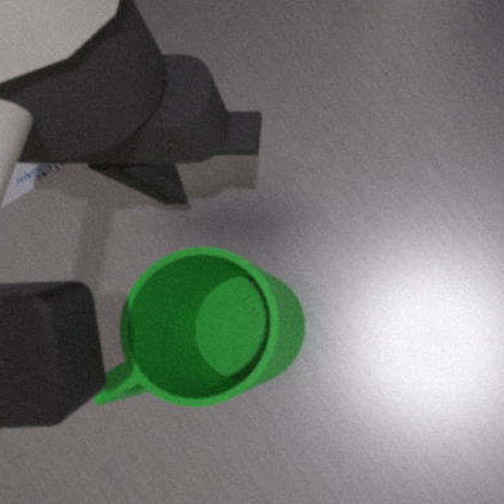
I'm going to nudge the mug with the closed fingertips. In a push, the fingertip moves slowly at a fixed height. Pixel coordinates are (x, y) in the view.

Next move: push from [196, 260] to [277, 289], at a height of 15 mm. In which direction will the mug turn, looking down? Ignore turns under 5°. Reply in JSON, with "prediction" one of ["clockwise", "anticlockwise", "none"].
{"prediction": "clockwise"}

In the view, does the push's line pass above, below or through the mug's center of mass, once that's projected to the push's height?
Above it

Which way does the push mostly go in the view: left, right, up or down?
right
